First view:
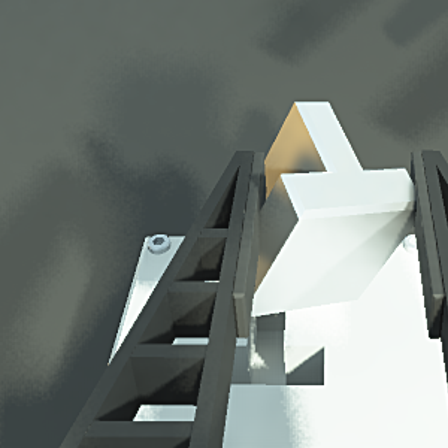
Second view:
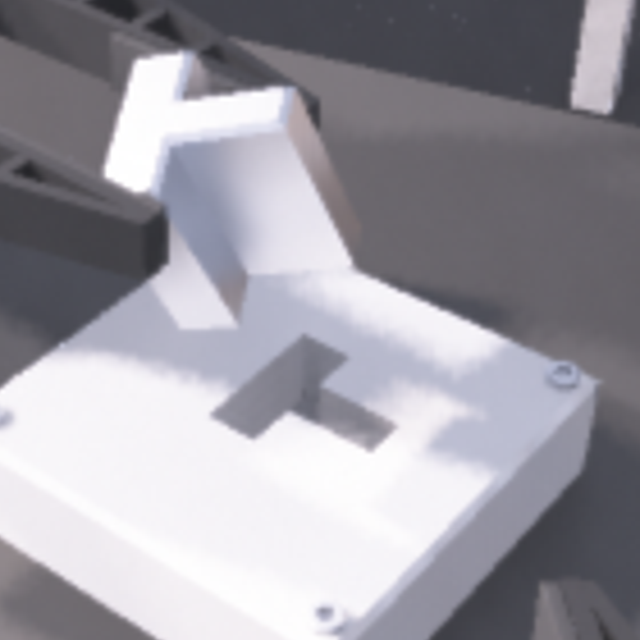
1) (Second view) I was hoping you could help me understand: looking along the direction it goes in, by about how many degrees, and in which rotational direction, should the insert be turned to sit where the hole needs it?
25° clockwise

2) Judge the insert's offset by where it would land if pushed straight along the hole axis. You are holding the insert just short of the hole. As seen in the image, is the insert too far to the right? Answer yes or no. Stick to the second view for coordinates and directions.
No

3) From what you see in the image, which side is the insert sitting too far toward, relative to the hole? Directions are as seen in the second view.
The left

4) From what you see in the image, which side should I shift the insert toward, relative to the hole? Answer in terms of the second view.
The right

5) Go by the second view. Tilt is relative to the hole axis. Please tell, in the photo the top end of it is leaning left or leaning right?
left

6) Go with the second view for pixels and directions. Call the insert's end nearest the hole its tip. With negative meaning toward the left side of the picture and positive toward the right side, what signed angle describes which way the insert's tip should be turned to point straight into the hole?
-19°

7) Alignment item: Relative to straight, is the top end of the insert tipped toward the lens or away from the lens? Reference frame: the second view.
The top end is tipped 15° toward the lens.
